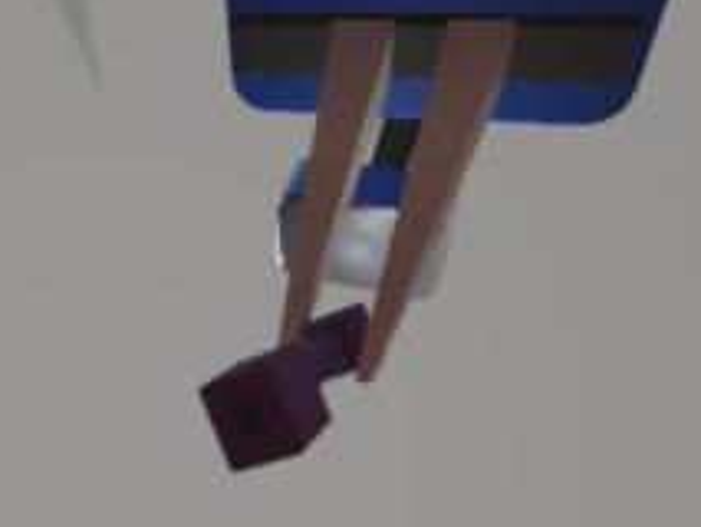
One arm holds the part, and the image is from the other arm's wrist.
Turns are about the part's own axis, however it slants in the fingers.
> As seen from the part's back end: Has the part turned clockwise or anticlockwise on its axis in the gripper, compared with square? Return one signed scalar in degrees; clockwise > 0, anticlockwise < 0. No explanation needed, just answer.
29

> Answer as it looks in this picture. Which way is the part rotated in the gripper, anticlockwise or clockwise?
Anticlockwise

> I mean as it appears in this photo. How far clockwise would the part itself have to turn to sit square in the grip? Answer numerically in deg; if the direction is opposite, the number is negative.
29

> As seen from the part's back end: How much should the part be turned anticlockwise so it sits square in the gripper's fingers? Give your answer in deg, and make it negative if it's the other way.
29
